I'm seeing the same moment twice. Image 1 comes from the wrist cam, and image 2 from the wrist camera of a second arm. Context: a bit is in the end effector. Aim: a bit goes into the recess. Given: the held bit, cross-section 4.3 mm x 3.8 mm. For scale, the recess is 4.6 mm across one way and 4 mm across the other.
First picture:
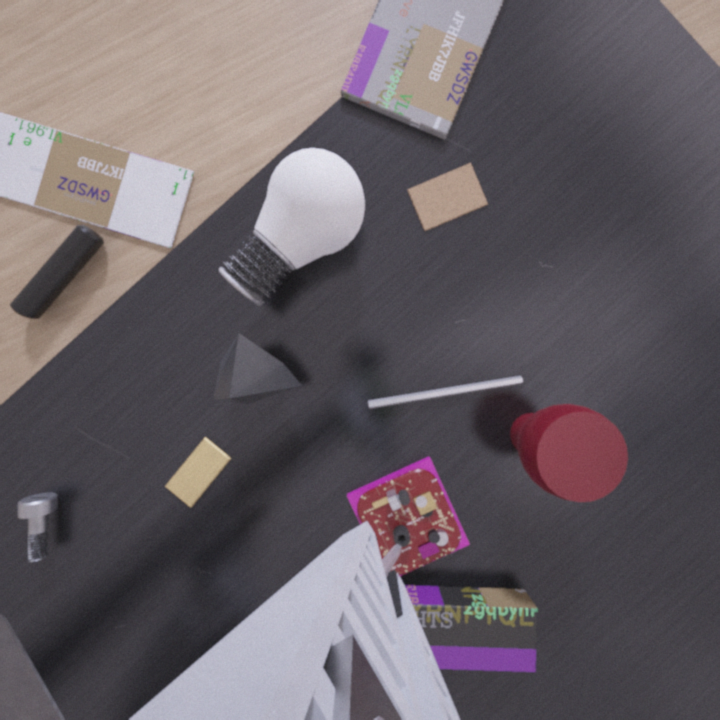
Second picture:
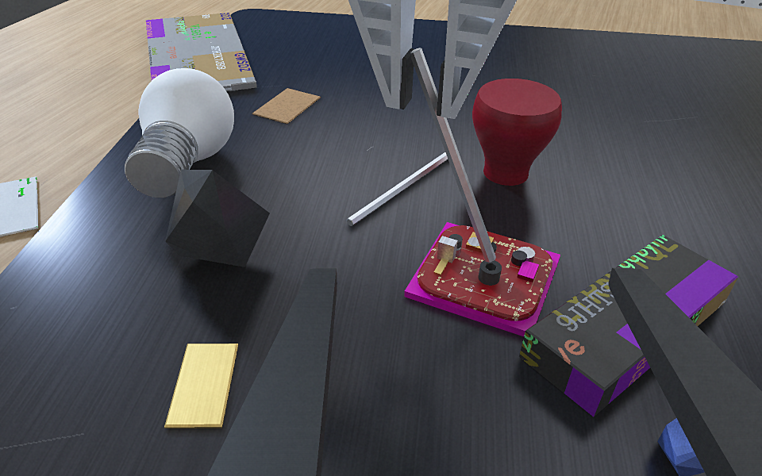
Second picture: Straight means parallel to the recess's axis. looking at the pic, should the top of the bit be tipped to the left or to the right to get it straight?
right
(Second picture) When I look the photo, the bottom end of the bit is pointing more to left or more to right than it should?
right
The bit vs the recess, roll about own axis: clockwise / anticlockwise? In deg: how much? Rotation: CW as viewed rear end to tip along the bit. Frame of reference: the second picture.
Can't tell exactly from this view: somewhere between 7 deg clockwise and 21 deg anticlockwise. A closer look or another angle would help.
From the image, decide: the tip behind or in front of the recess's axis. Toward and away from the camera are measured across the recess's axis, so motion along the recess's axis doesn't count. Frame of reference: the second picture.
In front
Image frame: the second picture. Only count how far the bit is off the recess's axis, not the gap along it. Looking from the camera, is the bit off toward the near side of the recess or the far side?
Near side
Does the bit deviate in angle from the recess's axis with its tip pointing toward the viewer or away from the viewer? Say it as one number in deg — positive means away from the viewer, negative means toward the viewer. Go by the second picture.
-6
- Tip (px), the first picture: (397, 548)
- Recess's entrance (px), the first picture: (402, 539)
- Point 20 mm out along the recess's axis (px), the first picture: (406, 562)
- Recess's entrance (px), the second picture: (490, 266)
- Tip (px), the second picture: (491, 259)
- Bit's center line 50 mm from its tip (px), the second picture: (449, 144)
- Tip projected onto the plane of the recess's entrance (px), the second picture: (488, 271)
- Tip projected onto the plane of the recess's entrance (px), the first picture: (396, 541)
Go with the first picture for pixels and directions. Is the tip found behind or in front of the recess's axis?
Behind
